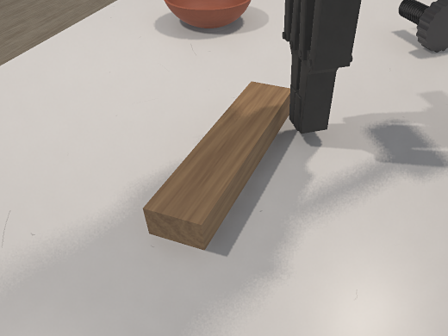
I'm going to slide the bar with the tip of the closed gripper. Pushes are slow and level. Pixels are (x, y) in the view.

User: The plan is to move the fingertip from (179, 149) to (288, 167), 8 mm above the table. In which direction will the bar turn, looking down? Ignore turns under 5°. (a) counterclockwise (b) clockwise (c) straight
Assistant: a
